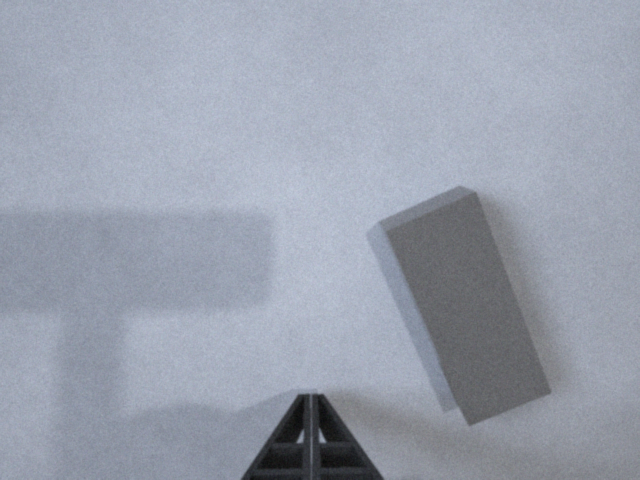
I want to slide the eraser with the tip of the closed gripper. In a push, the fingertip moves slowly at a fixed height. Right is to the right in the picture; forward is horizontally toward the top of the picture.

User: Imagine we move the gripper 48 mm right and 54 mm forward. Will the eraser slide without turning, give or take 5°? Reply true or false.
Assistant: false

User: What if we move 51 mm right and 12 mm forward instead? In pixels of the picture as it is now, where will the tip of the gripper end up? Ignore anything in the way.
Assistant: (493, 368)
